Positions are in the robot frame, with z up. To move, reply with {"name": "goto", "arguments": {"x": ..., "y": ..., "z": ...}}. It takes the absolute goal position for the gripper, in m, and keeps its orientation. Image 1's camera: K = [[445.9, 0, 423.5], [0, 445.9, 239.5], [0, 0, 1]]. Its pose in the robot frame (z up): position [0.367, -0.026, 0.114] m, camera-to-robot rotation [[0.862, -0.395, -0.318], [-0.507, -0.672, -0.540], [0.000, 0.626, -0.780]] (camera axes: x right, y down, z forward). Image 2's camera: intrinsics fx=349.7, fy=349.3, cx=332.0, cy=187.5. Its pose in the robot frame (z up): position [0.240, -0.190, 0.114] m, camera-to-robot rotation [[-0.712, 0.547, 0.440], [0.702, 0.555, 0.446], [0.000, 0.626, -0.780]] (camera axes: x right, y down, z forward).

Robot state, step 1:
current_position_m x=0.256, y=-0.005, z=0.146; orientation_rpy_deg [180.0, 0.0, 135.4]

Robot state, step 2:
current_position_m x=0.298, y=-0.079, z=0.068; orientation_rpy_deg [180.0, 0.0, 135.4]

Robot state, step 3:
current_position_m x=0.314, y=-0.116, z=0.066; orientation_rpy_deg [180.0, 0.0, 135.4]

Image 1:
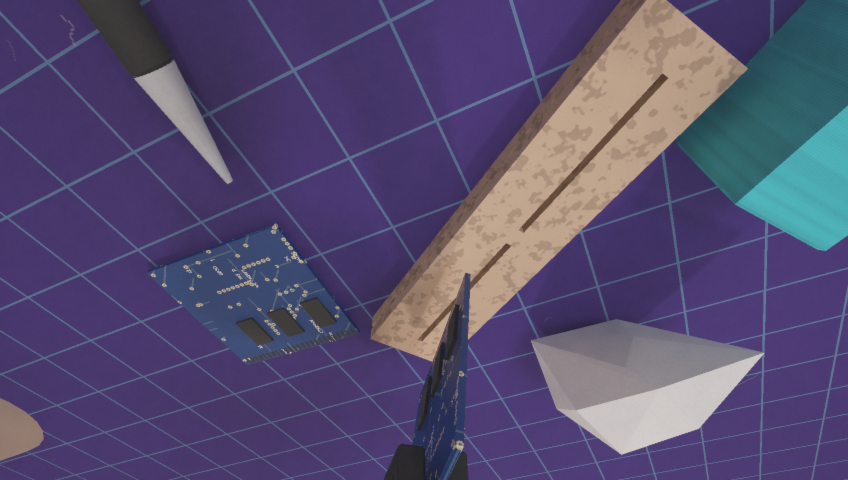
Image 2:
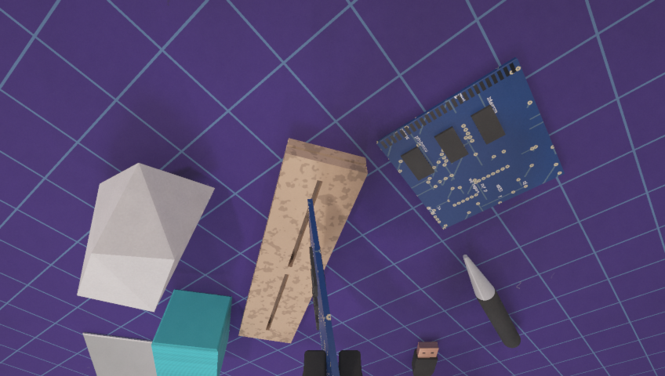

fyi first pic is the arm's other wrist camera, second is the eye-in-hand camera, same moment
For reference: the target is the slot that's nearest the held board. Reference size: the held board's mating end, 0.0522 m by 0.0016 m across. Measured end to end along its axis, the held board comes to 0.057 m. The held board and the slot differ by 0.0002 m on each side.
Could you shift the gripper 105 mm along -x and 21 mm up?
{"name": "goto", "arguments": {"x": 0.209, "y": -0.116, "z": 0.087}}
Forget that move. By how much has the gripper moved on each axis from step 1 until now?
x=0.058, y=-0.111, z=-0.080
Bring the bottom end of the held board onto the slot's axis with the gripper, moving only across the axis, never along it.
{"name": "goto", "arguments": {"x": 0.321, "y": -0.115, "z": 0.066}}
